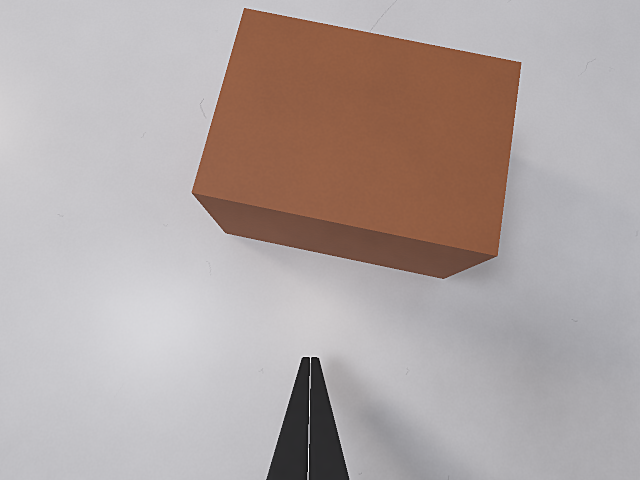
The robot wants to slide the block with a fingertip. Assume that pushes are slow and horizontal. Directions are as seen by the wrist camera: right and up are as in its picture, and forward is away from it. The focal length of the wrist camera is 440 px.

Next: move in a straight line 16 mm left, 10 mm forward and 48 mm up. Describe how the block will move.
It slides, and turns clockwise by about 20° (seen from above).
